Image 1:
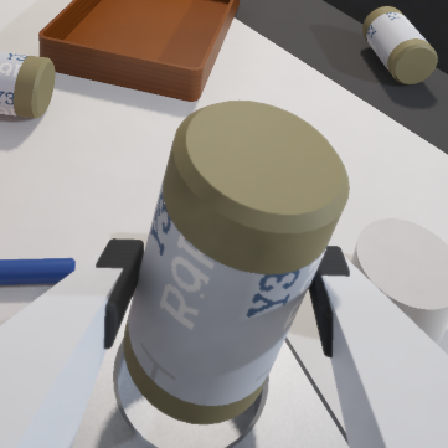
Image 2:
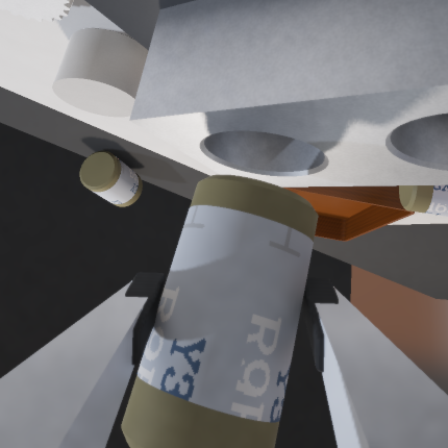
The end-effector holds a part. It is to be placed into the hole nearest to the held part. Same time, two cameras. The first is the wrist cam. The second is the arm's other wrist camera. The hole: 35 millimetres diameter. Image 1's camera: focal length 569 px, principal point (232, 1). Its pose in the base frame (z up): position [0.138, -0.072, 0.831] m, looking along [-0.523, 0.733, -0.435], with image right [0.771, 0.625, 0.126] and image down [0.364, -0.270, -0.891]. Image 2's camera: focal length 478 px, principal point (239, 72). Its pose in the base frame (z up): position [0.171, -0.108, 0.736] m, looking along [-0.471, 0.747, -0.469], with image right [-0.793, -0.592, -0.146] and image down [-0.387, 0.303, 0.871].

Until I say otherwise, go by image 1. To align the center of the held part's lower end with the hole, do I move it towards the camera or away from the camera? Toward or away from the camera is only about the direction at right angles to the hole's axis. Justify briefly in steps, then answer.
Image 1: leading end at (195, 347), hole at (192, 368)
Image 2: leading end at (258, 194), hole at (263, 156)
Let g be the gap along the axis, d the offset away from image 1's camera, and s the offset to the right in image 1
s ≈ 0.1 mm
In image 1 it looks 4.0 mm out along the axis: 0.52 g + 0.86 d = 4.0
In image 2 it looks 10.5 mm out along the axis: 0.95 g + 0.32 d - 0.02 s = 10.5
Solving: g = 11.9 mm, d = -2.6 mm
Answer: Away
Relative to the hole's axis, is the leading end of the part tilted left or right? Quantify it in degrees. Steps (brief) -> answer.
Leading end at (195, 347)
50 mm back along its center line: (252, 186)
If it were straight, that would be at (221, 181)
The difference has a component of 31.0 px right
At about 5.29 px/mm, that's 31.0 / 5.29 = 5.9 mm
Its tail end leans asin(5.9 / 50) = 7° that way, so its leading end points left
Answer: Left, 7°
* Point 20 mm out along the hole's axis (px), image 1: (200, 314)
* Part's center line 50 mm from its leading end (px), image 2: (204, 410)
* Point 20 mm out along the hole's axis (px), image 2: (254, 227)
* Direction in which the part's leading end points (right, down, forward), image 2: [0.26, -0.85, 0.45]
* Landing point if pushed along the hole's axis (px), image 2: (263, 153)
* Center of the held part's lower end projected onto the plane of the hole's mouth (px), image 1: (190, 379)
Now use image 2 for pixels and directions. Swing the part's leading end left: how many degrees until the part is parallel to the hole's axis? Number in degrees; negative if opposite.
7
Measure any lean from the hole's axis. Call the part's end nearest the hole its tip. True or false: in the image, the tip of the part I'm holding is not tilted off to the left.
True
